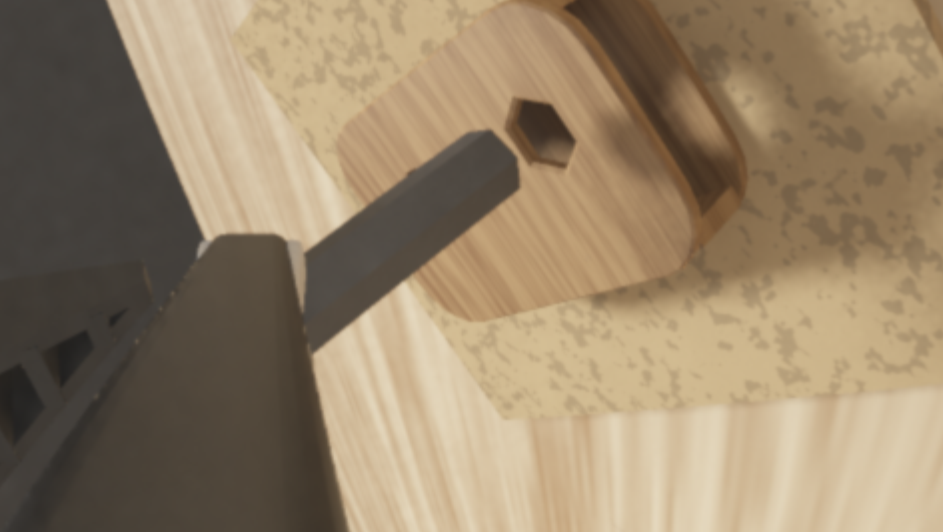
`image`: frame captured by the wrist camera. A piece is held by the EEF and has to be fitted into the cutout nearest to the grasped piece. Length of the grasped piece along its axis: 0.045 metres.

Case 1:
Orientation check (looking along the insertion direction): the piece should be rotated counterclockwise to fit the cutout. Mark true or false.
False
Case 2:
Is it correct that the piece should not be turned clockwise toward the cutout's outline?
No
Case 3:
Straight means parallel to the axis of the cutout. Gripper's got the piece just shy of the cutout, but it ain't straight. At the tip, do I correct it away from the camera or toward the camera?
Away
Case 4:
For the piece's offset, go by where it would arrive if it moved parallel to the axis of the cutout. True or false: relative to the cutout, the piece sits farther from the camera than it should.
False
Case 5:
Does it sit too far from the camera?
No.
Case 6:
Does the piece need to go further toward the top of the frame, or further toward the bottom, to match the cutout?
Further toward the bottom
